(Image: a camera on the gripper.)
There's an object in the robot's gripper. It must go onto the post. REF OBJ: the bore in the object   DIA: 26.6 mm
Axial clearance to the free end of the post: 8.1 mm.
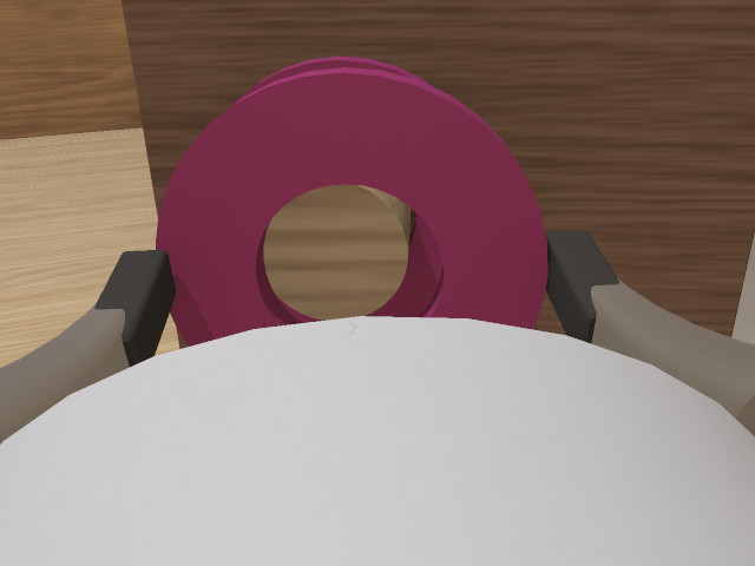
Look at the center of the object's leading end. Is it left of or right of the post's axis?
right
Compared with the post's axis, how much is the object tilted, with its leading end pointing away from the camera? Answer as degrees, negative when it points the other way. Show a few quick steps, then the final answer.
If it were straight, the object would be seen about 24° from end-on
It's seen about 24° from end-on
Its back end leans 24 - 24 = 0°
=> 0
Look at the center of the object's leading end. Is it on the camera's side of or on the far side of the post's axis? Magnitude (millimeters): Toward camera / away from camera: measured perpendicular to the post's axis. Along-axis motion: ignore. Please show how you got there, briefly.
Leading end at x=352, y=260, post at x=331, y=253
Gap along the axis ≈ 8.1 mm
Pushed straight on, it lands at x=357, y=240
Its miss has a component of 20.0 px towards the camera
Scale that way ≈ 5.79 px/mm
Offset = 20.0 / 5.79 = 3.5 mm
=> 3.5 mm to the camera's side
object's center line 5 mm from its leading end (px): x=349, y=274
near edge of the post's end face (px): x=351, y=183
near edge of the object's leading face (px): x=406, y=76
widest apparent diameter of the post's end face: 153 px
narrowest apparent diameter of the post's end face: 139 px
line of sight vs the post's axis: 24 deg
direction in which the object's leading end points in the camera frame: [0.06, -0.42, 0.90]
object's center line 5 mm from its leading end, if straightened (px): x=349, y=274
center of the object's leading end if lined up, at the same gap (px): x=325, y=274
